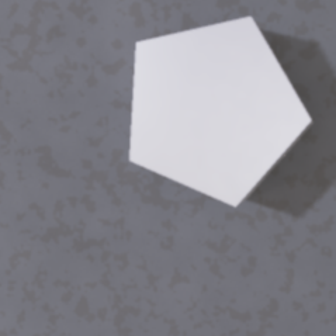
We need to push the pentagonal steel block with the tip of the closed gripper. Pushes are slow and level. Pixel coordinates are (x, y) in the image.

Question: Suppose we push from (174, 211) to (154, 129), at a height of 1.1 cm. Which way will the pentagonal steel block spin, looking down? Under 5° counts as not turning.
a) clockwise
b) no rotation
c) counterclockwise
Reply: a

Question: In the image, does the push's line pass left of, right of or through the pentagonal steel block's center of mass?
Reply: Left of it

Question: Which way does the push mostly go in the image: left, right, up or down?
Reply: up
